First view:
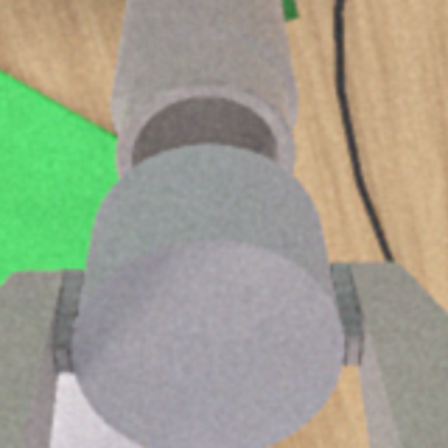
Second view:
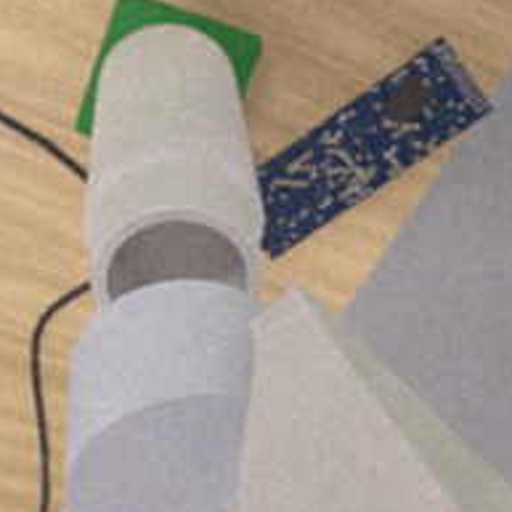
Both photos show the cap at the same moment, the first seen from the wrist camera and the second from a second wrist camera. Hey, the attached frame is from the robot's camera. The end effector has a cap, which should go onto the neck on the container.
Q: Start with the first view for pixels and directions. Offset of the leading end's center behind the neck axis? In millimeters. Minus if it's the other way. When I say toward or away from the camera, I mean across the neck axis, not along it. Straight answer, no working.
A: 0.0
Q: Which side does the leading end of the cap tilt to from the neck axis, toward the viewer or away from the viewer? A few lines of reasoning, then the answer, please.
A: If it were straight, the cap would be seen about 37° from end-on
It's seen about 34° from end-on
Its tail end leans 37 - 34 = 3° toward the viewer, so its leading end points away from the viewer
Final answer: away
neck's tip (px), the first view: [206, 161]
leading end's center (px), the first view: [207, 245]
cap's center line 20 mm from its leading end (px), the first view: [208, 342]
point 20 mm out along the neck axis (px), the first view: [207, 239]
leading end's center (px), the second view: [181, 367]
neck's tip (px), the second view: [177, 281]
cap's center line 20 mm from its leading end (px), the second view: [193, 476]
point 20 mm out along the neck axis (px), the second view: [181, 361]
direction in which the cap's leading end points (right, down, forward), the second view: [-0.12, -0.52, 0.85]
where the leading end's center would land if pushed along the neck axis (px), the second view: [177, 281]
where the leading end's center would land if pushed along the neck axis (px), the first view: [206, 161]
